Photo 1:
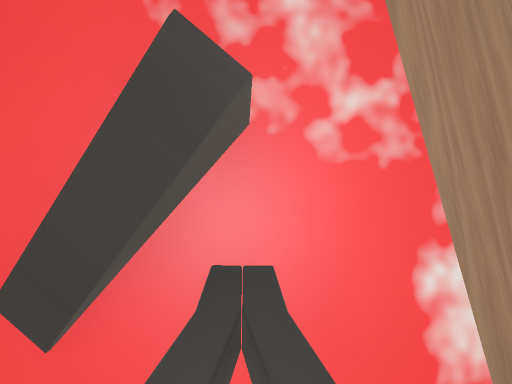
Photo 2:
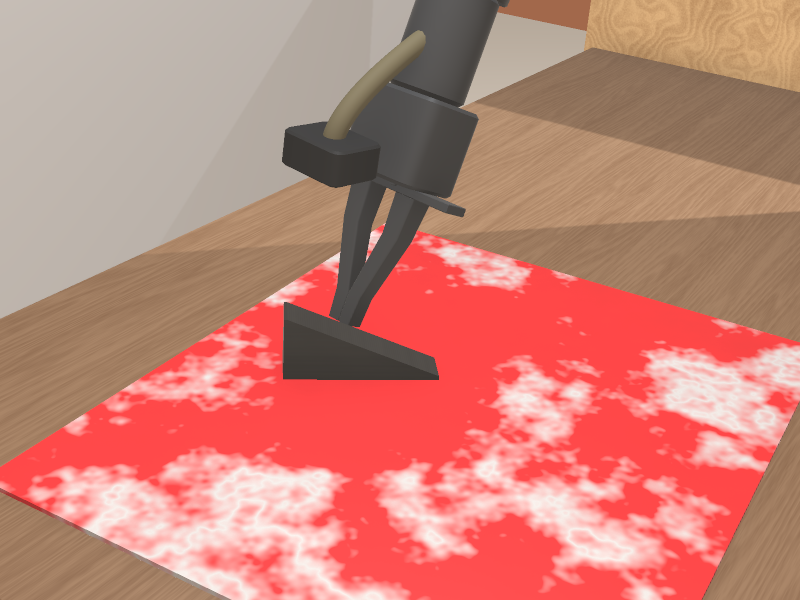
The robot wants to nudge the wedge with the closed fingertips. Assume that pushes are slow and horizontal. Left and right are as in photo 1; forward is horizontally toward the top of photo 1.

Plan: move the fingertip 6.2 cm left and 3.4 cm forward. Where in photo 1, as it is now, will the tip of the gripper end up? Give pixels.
(42, 173)

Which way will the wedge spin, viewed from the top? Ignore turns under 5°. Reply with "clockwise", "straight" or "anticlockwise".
clockwise
